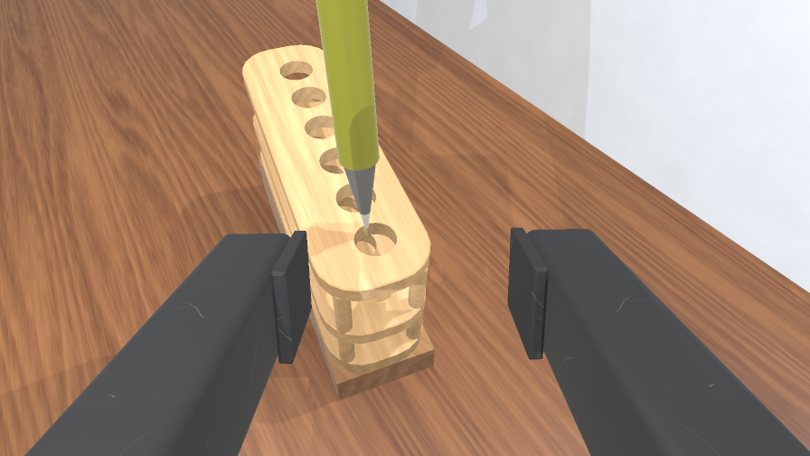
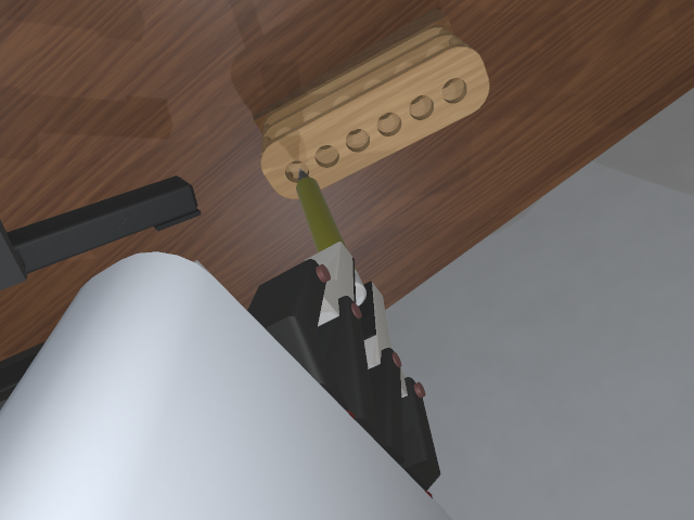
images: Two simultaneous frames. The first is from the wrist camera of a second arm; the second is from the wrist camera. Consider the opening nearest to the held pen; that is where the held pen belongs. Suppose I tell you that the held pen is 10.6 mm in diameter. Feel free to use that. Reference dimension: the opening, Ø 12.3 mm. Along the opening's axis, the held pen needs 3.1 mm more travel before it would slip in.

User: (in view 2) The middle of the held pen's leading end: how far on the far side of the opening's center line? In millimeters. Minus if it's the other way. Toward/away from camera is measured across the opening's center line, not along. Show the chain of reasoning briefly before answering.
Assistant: View 2: leading end at (300, 169), opening at (297, 172)
View 1: leading end at (366, 227), opening at (375, 239)
Let g be the gap along the axis, d the offset away from view 2's camera, and s the offset to the right in view 2
s ≈ 1.7 mm
In view 2 it looks -1.2 mm out along the axis: 0.43 g + 0.9 d - 0.01 s = -1.2
In view 1 it looks 3.5 mm out along the axis: 0.63 g - 0.09 d + 0.78 s = 3.5
Solving: g = 3.1 mm, d = -2.8 mm
Answer: -2.8
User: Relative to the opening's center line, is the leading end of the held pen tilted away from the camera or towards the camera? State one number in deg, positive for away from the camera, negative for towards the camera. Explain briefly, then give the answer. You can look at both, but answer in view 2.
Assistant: Leading end at (300, 169)
50 mm back along its center line: (316, 210)
If it were straight, that would be at (303, 219)
The difference has a component of 7.6 px towards the camera
At about 2.05 px/mm, that's 7.6 / 2.05 = 3.7 mm
Its tail end leans asin(3.7 / 50) = 4° that way, so its leading end points away from the camera
Answer: 4
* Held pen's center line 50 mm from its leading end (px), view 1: (348, 66)
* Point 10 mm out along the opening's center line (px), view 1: (375, 216)
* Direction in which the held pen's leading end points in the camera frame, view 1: [0.03, 0.74, 0.68]
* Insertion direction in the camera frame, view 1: [-0.04, 0.65, 0.76]
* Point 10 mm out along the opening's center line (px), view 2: (297, 180)
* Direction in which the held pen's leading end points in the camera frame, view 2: [-0.22, -0.49, 0.84]
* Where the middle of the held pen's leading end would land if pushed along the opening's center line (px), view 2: (300, 166)
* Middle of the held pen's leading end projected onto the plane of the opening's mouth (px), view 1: (366, 233)
